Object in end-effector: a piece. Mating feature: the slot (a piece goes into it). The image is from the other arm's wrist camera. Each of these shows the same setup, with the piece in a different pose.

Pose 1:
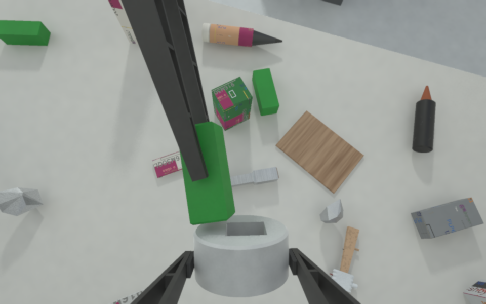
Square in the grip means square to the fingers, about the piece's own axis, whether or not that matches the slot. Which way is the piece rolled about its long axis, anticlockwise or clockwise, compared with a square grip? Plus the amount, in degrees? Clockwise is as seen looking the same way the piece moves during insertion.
2° clockwise
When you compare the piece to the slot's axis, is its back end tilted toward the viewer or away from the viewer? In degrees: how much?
9° away
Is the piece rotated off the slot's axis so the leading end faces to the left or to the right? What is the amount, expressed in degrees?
7° right
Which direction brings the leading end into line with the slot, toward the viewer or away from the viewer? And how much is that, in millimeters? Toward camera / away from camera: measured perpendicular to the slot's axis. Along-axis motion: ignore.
1.9 mm toward
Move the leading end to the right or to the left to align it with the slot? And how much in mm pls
14.4 mm right
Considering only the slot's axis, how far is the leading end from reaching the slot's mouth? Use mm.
4.0 mm

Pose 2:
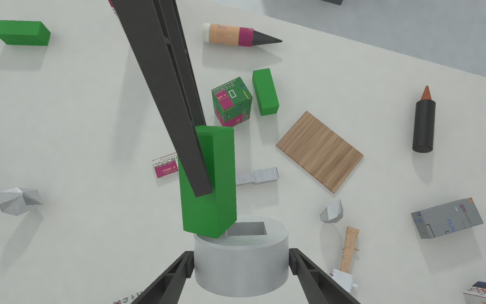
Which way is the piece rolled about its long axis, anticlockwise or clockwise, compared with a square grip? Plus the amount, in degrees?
26° clockwise
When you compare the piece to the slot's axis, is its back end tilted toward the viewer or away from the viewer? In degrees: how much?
9° toward
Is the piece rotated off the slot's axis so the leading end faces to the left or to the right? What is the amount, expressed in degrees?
1° right
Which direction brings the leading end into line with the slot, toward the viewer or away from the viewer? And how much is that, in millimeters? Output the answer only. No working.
4.0 mm away
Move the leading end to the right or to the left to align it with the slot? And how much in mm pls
15.6 mm right
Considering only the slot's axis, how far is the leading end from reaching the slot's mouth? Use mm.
2.6 mm

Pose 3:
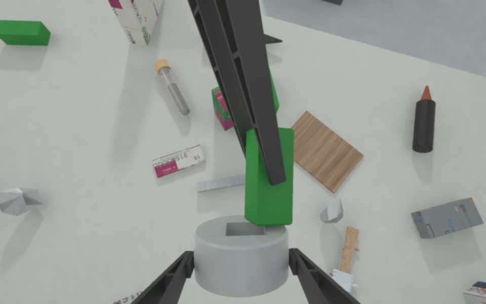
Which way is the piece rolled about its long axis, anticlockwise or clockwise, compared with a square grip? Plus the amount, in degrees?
1° clockwise
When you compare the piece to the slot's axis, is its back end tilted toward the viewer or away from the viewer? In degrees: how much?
8° away
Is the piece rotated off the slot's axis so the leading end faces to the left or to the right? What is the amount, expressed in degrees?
2° left
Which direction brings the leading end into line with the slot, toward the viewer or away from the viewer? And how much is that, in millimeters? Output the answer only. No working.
3.3 mm toward
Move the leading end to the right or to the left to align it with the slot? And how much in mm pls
10.1 mm left
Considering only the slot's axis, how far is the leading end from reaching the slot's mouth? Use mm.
1.6 mm

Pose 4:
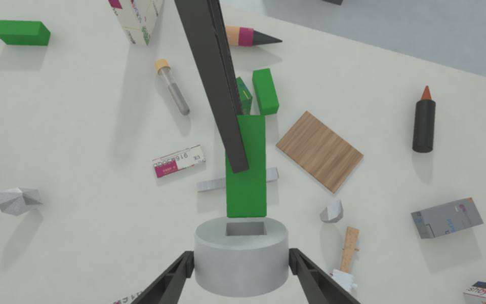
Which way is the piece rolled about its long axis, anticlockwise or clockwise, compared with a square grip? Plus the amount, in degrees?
7° anticlockwise
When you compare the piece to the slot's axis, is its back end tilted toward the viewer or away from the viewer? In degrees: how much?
0°
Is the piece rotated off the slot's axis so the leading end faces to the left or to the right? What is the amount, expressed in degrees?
0°
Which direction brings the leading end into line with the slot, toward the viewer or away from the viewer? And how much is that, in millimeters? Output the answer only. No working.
0.0 mm
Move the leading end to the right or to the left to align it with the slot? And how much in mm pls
0.4 mm left
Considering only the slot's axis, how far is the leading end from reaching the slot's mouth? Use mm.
7.4 mm

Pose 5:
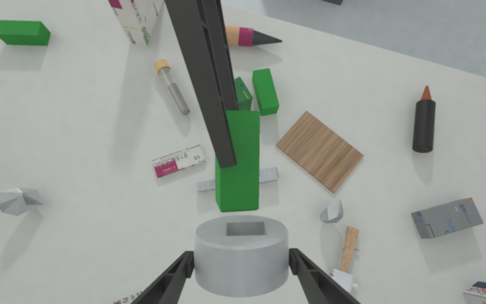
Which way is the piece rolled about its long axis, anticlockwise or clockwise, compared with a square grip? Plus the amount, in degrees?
23° anticlockwise
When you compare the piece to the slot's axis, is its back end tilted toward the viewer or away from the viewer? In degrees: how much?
2° toward
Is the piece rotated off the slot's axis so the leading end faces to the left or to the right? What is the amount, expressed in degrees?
1° left
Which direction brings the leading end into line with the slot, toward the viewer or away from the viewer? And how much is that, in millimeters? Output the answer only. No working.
2.3 mm toward
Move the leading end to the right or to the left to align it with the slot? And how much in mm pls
4.2 mm right
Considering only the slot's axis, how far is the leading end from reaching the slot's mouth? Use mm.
9.8 mm

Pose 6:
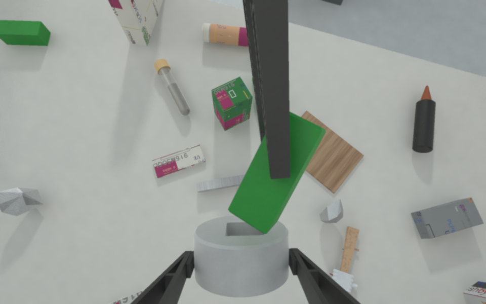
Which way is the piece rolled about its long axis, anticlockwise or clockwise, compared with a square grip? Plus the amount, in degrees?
19° clockwise
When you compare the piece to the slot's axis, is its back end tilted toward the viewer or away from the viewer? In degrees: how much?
7° toward
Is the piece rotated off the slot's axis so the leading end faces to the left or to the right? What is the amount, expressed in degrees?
27° left
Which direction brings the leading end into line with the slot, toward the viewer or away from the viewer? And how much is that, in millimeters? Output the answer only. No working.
16.7 mm away
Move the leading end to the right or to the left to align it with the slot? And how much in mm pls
3.0 mm left
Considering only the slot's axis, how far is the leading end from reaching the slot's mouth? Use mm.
10.1 mm

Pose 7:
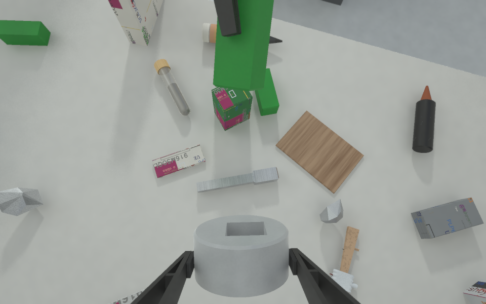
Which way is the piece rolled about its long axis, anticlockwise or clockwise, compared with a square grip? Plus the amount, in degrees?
0°
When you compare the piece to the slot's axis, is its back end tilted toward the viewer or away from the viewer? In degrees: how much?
13° toward
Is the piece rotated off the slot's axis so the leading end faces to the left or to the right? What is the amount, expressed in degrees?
7° left
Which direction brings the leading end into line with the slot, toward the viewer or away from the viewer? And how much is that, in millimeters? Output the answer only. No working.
0.9 mm toward
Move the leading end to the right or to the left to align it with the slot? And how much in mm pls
1.7 mm right
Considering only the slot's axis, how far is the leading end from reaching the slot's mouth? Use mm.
63.7 mm

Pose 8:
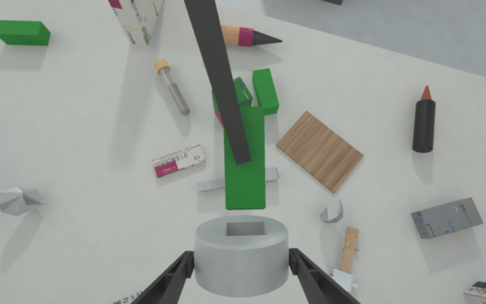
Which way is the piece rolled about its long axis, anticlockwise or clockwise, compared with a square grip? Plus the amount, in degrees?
0°
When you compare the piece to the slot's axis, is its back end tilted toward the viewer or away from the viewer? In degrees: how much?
0°
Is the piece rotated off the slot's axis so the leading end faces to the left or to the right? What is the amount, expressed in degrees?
0°
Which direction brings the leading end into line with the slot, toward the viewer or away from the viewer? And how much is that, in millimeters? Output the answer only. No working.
0.0 mm
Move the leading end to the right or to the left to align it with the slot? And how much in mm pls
0.0 mm
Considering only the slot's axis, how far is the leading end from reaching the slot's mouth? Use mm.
10.9 mm
